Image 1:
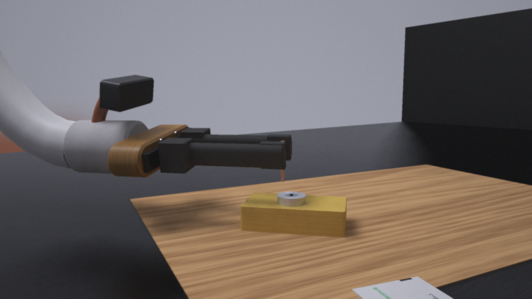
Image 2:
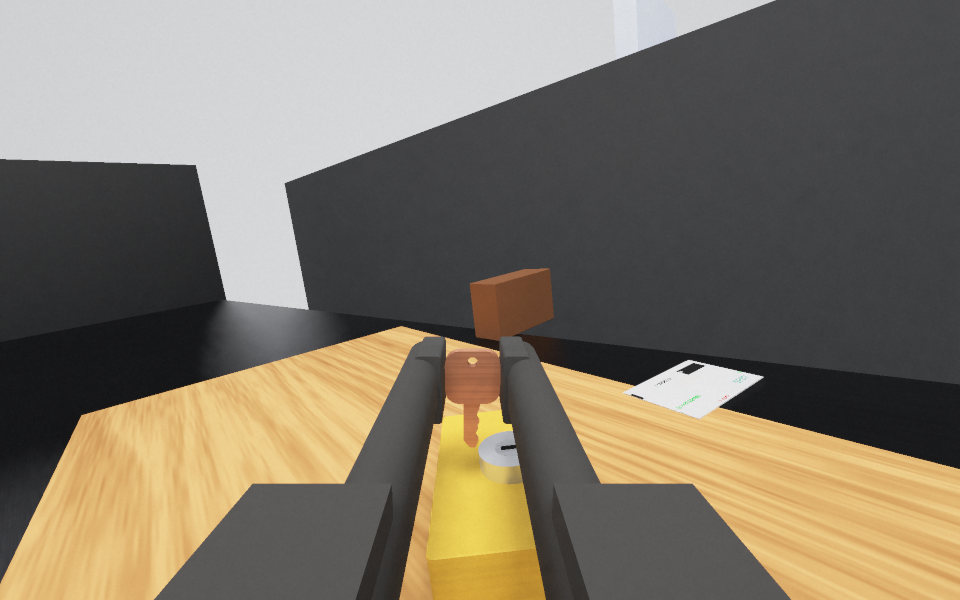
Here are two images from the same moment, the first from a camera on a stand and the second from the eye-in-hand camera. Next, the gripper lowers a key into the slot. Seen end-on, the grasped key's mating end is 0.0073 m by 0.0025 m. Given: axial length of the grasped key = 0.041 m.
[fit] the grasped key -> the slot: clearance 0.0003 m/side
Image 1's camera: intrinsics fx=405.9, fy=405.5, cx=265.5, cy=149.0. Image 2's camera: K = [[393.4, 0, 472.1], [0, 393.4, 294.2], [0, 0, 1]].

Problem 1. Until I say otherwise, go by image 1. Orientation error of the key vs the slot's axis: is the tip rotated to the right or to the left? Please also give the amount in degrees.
right, 1 deg
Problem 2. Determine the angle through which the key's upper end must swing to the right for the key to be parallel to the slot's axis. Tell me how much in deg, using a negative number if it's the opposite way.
1
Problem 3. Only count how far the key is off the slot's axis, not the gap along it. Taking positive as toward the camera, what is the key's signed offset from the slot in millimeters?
-17 mm
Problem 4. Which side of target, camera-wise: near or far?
Far.
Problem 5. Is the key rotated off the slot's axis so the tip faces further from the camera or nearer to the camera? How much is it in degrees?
further, 6 deg
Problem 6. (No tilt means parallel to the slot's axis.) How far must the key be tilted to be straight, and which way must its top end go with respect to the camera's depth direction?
6 degrees, top end away from the camera
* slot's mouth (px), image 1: [291, 195]
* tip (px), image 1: [282, 181]
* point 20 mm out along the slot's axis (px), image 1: [291, 175]
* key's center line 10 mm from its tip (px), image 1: [282, 172]
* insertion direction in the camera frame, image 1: [0.01, 0.99, 0.14]
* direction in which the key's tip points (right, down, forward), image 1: [0.04, 0.97, 0.25]
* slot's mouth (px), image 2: [509, 447]
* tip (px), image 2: [472, 445]
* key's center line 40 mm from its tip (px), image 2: [472, 352]
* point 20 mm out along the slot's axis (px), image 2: [505, 405]
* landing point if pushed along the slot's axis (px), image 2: [475, 467]
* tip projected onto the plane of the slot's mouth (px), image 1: [282, 190]
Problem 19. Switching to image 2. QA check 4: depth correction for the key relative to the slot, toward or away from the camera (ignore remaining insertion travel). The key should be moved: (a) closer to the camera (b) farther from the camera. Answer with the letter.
b
